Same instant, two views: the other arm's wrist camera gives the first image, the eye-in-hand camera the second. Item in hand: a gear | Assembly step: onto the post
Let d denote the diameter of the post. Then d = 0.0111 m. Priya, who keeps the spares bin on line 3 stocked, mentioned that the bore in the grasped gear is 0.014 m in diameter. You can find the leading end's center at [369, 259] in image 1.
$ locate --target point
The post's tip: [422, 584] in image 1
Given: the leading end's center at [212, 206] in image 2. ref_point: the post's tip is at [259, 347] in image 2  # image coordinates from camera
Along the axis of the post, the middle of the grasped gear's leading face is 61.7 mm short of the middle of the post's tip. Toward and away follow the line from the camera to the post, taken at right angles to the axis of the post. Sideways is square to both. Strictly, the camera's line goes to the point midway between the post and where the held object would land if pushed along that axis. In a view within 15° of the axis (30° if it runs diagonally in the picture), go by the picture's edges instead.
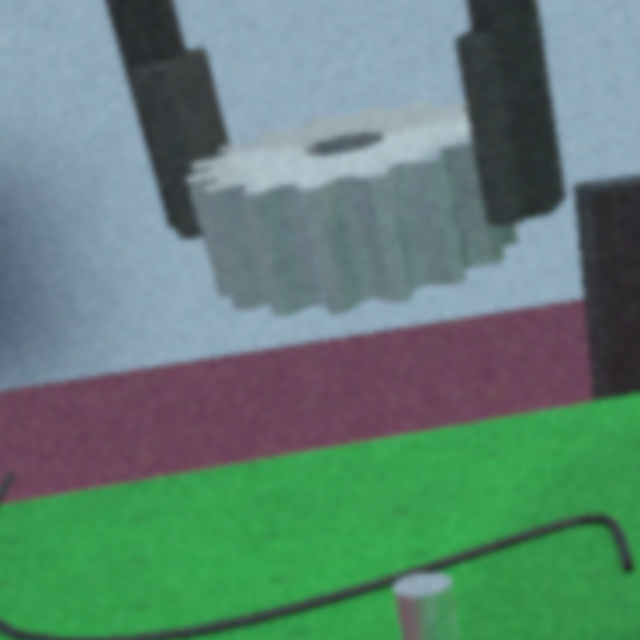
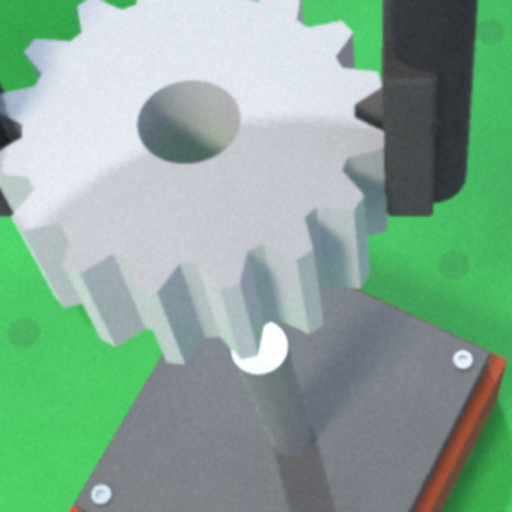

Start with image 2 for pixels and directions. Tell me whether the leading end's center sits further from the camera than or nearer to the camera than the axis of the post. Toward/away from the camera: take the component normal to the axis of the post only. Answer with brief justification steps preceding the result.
Image 2: leading end at [212, 206], post at [259, 347]
Image 1: leading end at [369, 259], post at [422, 584]
Let g be the gap along the axis, d the offset away from image 2's camera, and s the offset to the right in image 2
s ≈ 0.9 mm
In image 2 it looks 22.3 mm out along the axis: 0.35 g + 0.94 d - 0.01 s = 22.3
In image 1 it looks 57.2 mm out along the axis: 0.93 g - 0.36 d + 0.05 s = 57.2
Solving: g = 61.7 mm, d = 0.7 mm
So: further
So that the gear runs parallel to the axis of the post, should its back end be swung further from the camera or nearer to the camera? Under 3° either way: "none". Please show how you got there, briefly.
Leading end at [212, 206]
20 mm back along its center line: [189, 121]
If it were straight, that would be at [188, 140]
The difference has a component of 17.8 px further from the camera
At about 6.61 px/mm, that's 17.8 / 6.61 = 2.7 mm
Its back end leans asin(2.7 / 20) = 8° that way, so its leading end points nearer to the camera
So: nearer
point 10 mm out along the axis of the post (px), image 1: [415, 535]
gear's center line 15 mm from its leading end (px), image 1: [350, 174]
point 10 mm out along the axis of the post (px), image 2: [252, 329]
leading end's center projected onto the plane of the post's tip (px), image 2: [262, 342]
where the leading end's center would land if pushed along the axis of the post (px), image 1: [417, 586]
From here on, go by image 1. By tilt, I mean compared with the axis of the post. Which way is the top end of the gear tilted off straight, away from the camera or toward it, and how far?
Toward the camera, 7 degrees
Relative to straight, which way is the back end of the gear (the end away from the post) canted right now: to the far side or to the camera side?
Camera side
